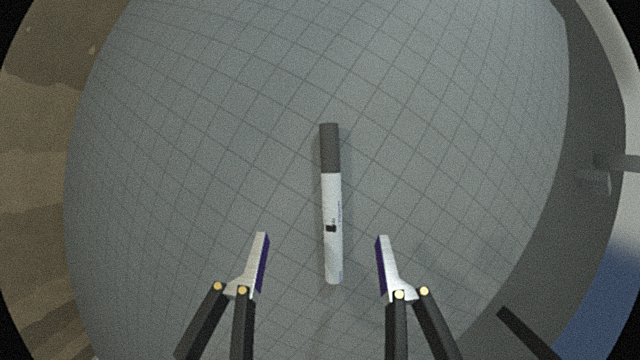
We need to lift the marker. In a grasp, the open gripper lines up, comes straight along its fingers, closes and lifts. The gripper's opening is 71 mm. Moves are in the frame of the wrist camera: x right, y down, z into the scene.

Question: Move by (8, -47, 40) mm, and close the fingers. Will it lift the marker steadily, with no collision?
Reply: Yes.

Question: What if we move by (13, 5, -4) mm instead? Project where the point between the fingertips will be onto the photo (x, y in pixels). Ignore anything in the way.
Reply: (342, 248)

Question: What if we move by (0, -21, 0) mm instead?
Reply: (322, 208)

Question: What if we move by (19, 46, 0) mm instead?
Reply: (348, 299)

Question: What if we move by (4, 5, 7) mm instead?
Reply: (328, 244)
